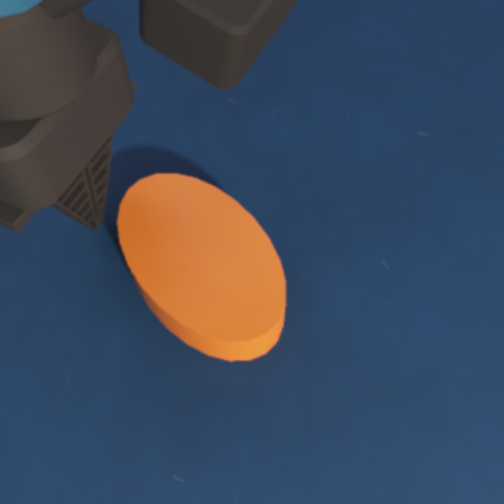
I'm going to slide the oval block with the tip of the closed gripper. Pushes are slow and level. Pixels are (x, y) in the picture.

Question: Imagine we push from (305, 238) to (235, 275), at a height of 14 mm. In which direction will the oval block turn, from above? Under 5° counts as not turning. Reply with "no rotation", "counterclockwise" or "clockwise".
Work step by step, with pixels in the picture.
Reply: In the picture, it goes mostly left.
The center of mass is at (201, 263).
The push's line passes below the center of mass.
Pushing left, below the center of mass, turns it clockwise.
Answer: clockwise
